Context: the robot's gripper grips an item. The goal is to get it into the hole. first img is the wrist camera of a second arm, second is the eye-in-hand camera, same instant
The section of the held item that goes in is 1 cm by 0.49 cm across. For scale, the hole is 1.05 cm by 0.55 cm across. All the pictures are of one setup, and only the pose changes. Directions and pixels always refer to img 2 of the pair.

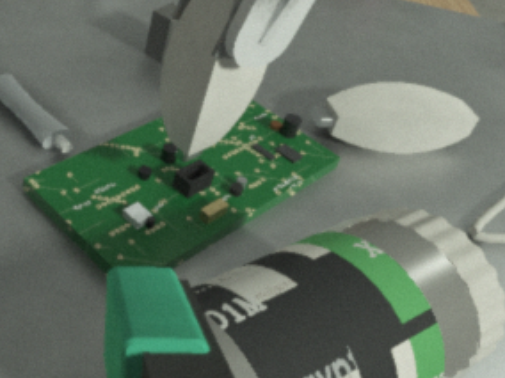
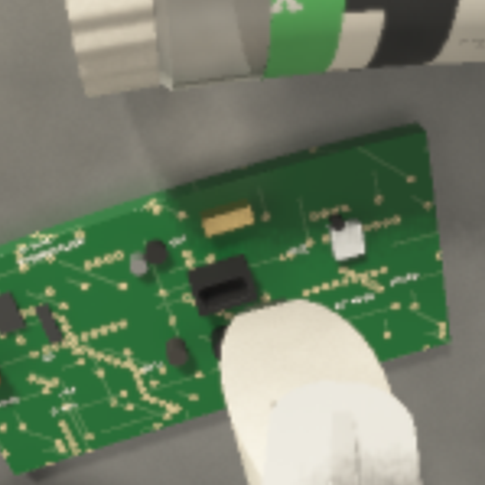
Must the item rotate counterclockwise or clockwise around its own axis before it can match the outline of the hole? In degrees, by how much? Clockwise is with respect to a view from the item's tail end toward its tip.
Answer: counterclockwise, 3 degrees
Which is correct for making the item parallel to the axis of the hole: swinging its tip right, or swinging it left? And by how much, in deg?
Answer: right, 1 degree
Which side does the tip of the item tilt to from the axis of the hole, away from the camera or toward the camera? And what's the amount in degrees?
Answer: away, 1 degree
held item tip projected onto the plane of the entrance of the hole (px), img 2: [256, 284]

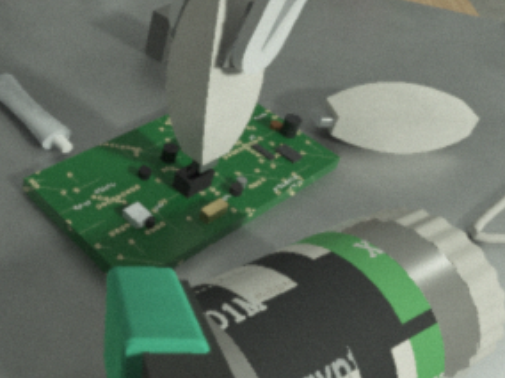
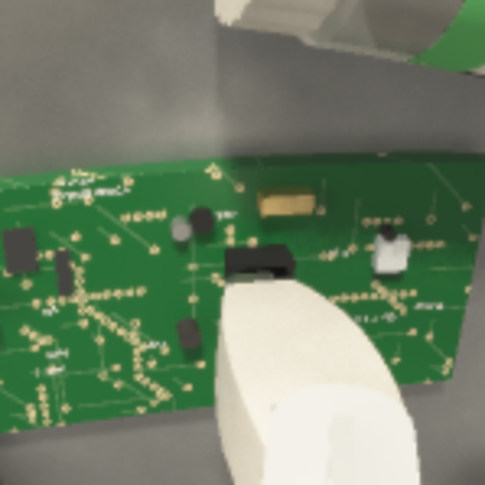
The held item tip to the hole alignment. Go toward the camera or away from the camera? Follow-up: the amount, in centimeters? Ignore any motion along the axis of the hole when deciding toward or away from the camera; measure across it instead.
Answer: away, 0.20 cm
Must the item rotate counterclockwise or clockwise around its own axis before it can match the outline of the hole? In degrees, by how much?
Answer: counterclockwise, 3 degrees
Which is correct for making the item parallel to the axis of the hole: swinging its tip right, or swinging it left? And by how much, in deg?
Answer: right, 1 degree
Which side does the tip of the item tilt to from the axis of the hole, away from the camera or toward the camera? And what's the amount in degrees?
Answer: toward, 8 degrees
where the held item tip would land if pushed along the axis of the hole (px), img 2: [246, 277]

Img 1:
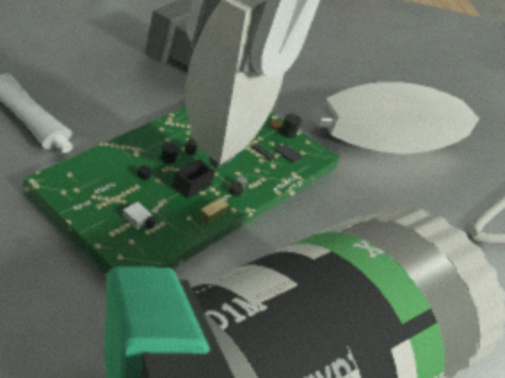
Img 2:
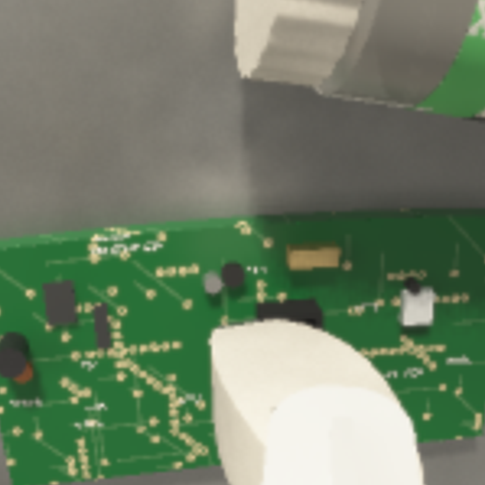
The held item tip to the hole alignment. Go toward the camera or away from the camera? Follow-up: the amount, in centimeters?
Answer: away, 0.54 cm
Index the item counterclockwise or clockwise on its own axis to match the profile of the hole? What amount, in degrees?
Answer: 0 degrees
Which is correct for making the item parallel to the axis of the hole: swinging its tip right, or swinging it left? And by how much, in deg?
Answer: right, 8 degrees
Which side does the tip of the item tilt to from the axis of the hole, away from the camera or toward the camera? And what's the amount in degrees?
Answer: toward, 4 degrees
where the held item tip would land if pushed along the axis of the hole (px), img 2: [236, 330]

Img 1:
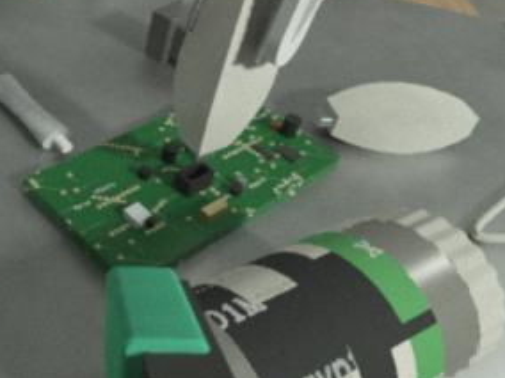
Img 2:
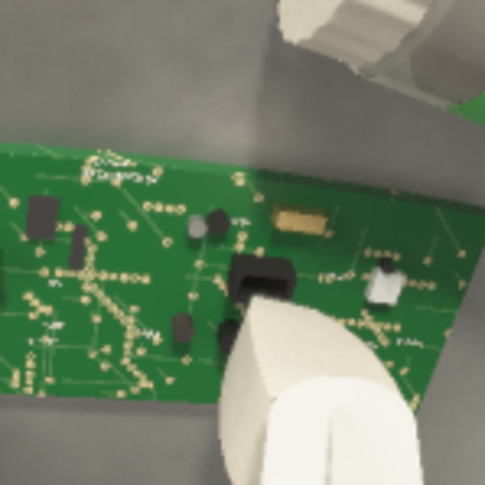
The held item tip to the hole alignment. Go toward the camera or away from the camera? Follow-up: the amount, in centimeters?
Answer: 0.00 cm
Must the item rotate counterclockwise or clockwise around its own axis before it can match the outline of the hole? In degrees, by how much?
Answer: counterclockwise, 7 degrees
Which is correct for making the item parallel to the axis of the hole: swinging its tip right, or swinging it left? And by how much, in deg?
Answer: 0 degrees
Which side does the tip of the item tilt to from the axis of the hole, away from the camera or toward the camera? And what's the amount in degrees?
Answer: 0 degrees
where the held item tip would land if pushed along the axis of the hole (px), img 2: [264, 288]

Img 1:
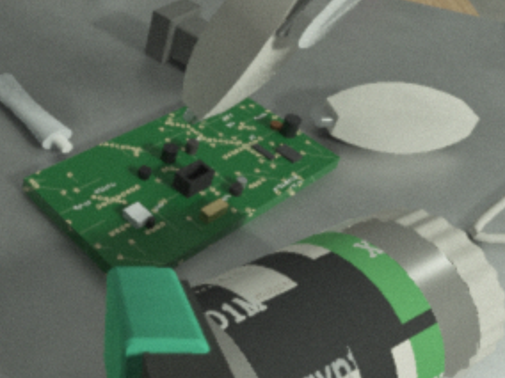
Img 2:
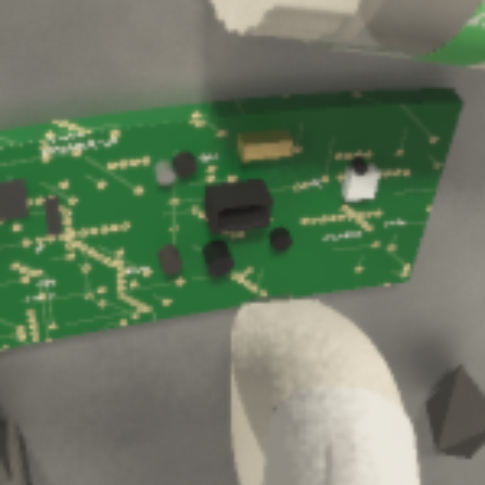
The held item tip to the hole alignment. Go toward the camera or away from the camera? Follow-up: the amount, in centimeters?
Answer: toward, 0.63 cm
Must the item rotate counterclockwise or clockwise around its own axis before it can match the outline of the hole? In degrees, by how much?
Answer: 0 degrees
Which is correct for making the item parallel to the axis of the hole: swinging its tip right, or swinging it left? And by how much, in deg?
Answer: left, 1 degree
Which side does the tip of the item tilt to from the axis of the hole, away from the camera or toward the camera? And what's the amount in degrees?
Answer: away, 17 degrees
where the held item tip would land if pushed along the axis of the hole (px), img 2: [243, 237]

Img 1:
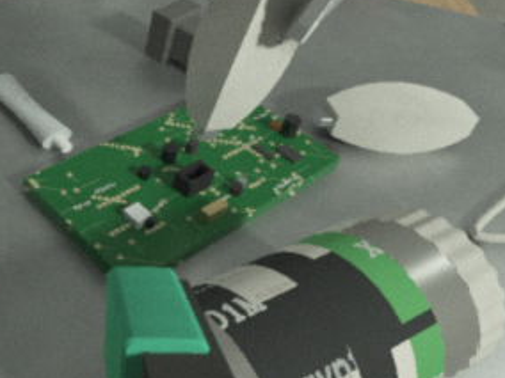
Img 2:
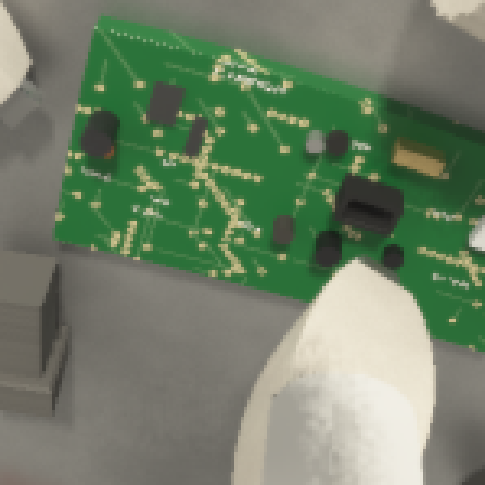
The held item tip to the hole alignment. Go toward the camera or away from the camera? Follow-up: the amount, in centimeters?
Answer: toward, 0.06 cm
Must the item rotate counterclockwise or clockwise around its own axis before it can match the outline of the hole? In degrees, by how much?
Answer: counterclockwise, 9 degrees
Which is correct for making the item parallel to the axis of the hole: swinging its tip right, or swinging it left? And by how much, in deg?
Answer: left, 11 degrees
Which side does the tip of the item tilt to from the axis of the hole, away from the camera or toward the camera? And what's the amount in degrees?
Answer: away, 5 degrees
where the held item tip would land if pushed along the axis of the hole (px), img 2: [374, 217]
